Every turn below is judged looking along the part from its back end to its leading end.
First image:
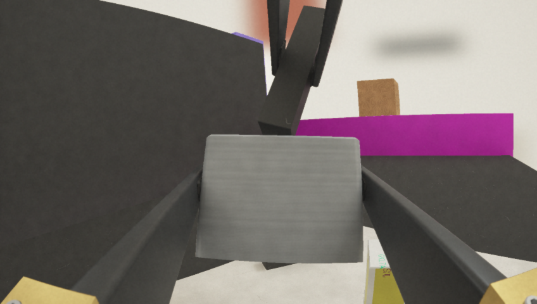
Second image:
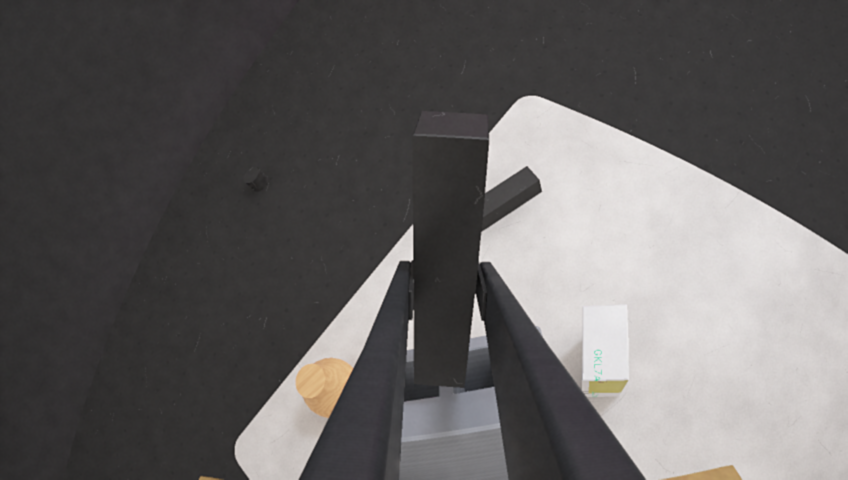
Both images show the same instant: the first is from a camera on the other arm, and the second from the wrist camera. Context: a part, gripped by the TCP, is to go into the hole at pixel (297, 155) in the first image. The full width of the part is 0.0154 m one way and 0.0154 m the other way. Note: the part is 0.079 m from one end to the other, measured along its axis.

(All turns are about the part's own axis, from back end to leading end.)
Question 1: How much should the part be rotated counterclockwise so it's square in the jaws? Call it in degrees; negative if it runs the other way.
5
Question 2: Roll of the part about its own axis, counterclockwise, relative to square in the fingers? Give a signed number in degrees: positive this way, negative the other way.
-5
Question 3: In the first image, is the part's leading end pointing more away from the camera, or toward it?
Toward
